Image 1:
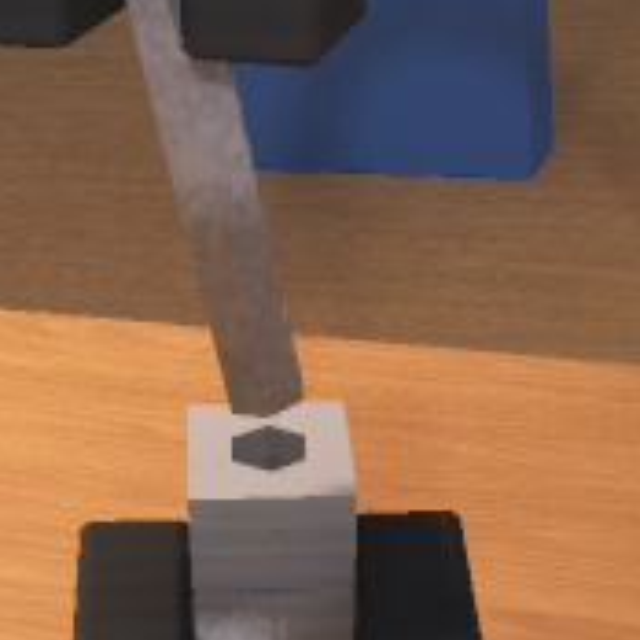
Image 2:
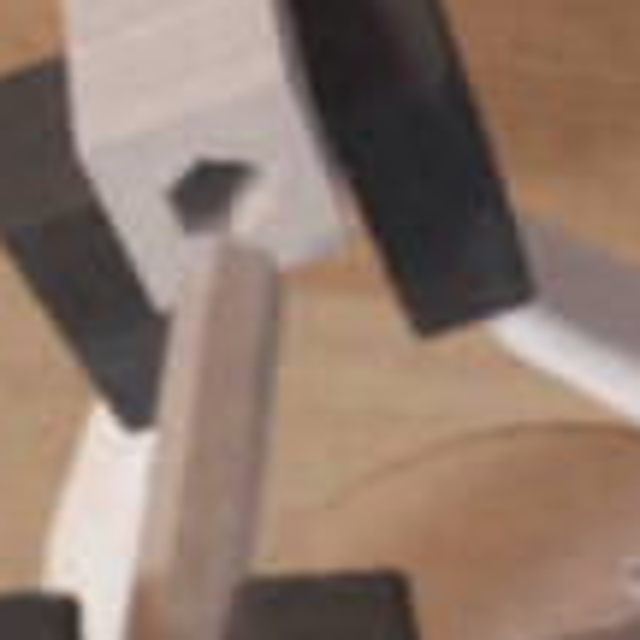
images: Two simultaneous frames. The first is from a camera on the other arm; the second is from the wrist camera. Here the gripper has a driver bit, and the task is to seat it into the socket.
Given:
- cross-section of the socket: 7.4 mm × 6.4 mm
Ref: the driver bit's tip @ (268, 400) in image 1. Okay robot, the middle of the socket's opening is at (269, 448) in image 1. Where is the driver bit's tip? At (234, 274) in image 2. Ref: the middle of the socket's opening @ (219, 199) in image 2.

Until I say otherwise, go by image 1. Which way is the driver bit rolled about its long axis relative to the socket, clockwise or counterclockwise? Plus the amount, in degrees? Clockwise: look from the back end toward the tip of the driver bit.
Clockwise, 1°
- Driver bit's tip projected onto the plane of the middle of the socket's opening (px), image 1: (269, 458)

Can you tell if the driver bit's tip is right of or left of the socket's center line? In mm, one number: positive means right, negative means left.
0.0
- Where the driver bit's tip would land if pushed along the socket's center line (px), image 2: (225, 217)
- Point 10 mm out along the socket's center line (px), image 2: (235, 302)
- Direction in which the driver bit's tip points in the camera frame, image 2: [0.12, -0.78, 0.62]

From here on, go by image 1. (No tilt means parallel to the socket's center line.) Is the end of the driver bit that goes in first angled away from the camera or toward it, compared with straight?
toward

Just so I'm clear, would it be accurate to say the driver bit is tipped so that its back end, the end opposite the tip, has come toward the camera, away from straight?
No
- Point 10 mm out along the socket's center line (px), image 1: (267, 344)

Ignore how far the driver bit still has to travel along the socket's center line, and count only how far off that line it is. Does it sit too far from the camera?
No.

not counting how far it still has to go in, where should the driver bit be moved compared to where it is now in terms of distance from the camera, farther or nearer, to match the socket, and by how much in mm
farther, 1.5 mm
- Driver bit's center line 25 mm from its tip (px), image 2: (193, 571)
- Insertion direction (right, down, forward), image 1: [0.01, 0.81, 0.58]
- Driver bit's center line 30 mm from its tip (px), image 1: (181, 37)

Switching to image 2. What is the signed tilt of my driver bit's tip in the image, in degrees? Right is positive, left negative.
11°
